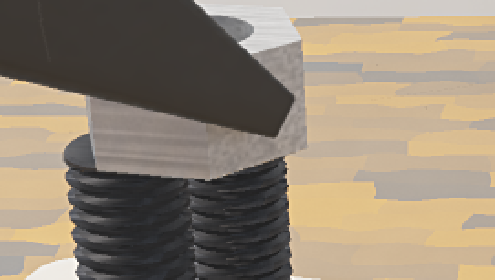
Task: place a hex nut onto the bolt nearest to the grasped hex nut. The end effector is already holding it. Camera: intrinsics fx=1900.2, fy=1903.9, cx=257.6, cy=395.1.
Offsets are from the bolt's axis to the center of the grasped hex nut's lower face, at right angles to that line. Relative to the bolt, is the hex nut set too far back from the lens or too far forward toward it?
Too far forward toward the lens, 1.6 mm.
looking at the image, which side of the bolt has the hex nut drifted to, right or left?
right
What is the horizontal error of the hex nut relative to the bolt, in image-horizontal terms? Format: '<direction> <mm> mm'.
right 13.3 mm
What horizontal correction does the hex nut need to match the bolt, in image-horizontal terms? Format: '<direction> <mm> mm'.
left 13.3 mm
